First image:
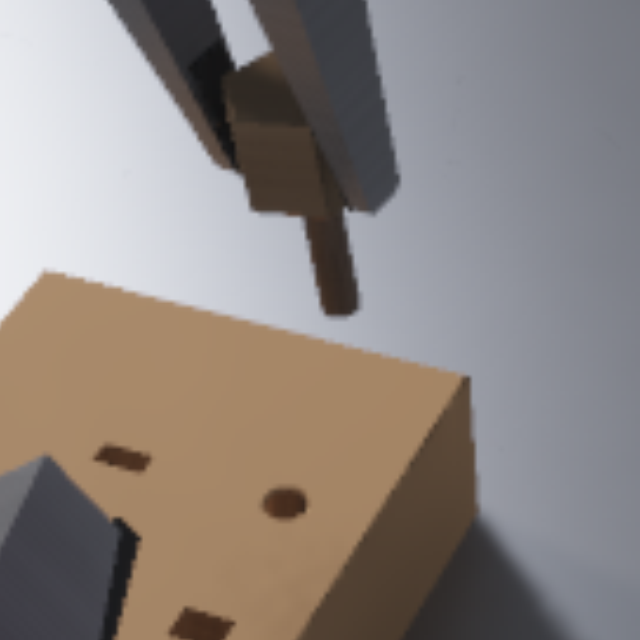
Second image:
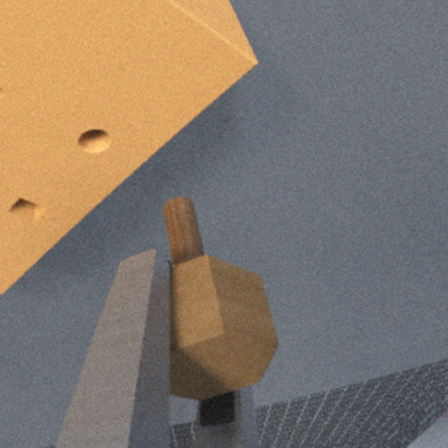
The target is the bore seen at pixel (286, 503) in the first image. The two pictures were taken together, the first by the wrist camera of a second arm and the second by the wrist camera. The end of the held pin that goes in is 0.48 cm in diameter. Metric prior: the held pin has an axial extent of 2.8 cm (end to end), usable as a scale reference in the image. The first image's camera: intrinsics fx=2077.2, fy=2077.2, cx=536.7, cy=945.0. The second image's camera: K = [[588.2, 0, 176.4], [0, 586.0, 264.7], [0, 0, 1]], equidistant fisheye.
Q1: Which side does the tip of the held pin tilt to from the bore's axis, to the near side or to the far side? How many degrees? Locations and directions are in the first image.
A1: 5 degrees to the near side
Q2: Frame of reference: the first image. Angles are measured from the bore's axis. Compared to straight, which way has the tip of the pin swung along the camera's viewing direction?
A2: Toward the camera
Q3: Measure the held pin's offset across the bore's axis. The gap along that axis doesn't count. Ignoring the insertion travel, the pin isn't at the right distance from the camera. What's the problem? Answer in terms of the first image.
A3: It's too far from the camera.
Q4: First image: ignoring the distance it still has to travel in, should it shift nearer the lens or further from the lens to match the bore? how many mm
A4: nearer the lens, 7.7 mm
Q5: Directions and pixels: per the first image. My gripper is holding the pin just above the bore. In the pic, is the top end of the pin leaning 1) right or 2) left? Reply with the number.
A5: 2
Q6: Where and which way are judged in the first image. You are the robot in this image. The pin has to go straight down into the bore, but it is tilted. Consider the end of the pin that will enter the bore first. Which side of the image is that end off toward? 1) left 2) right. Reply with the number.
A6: 2
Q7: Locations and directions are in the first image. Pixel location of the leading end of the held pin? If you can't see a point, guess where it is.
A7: (341, 306)
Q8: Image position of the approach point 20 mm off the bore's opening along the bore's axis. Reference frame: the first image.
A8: (264, 376)
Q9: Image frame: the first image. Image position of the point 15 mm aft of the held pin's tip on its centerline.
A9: (318, 191)
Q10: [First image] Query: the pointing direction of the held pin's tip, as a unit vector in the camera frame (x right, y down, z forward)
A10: [0.10, 0.62, 0.78]
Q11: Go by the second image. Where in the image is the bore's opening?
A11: (94, 141)
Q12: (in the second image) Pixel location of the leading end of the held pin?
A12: (178, 207)
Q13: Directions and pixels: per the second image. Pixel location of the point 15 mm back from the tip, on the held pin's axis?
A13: (193, 285)
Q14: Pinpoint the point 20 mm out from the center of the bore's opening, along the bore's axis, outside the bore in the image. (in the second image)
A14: (105, 226)
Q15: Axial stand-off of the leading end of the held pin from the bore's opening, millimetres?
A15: 22.5 mm
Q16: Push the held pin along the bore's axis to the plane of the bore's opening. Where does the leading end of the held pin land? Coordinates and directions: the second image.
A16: (156, 111)
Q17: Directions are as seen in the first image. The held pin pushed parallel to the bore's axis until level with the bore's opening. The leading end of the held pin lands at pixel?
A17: (360, 450)
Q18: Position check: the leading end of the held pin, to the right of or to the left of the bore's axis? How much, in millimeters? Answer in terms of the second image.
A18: 11.9 mm right
